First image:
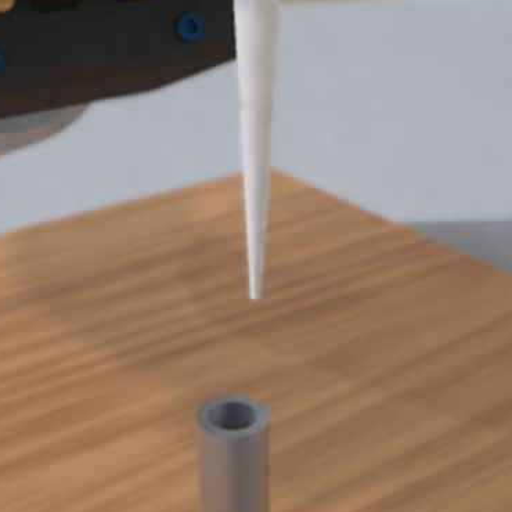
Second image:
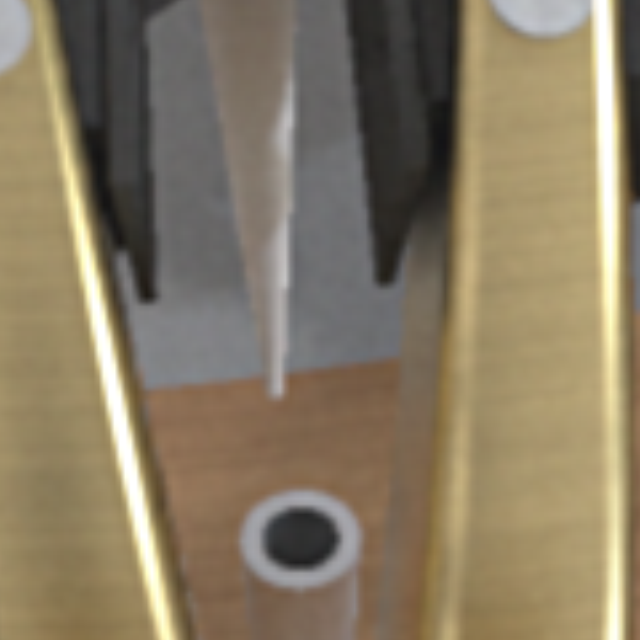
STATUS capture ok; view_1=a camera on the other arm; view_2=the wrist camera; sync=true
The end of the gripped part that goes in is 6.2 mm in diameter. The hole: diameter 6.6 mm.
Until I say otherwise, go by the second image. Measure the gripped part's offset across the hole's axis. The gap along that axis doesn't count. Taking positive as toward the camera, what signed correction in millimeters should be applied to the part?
+3 mm
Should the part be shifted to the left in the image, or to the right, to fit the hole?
It should be shifted to the right.
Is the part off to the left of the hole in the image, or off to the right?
It's off to the left.
